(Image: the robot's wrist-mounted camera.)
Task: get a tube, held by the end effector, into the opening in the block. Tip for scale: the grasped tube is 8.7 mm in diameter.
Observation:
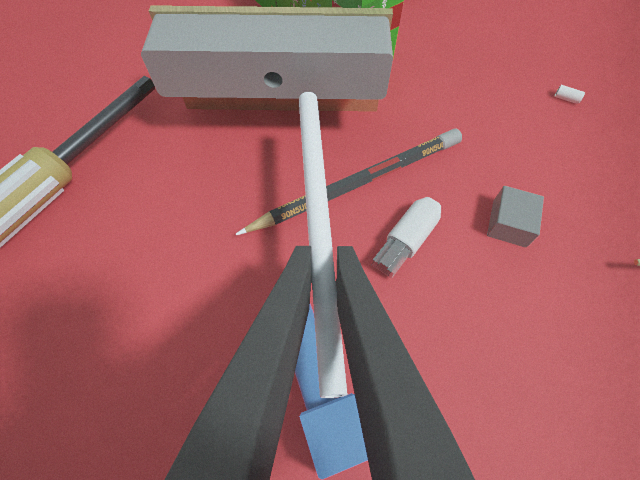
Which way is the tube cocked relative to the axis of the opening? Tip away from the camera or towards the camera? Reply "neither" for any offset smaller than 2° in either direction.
neither

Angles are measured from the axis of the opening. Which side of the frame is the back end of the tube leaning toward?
Right

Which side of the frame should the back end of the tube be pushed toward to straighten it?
Left

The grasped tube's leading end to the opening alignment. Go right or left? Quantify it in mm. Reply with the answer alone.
17.3 mm left

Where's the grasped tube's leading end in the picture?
(307, 99)

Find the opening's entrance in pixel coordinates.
(273, 79)

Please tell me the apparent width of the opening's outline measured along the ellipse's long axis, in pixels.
19

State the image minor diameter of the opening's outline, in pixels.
15

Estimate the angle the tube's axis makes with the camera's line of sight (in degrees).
42

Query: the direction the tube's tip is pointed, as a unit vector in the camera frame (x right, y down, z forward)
[-0.08, -0.88, 0.47]

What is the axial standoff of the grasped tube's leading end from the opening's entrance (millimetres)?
10.7

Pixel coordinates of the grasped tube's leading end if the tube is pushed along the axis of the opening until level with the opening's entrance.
(308, 83)

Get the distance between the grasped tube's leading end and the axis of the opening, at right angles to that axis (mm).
17.3
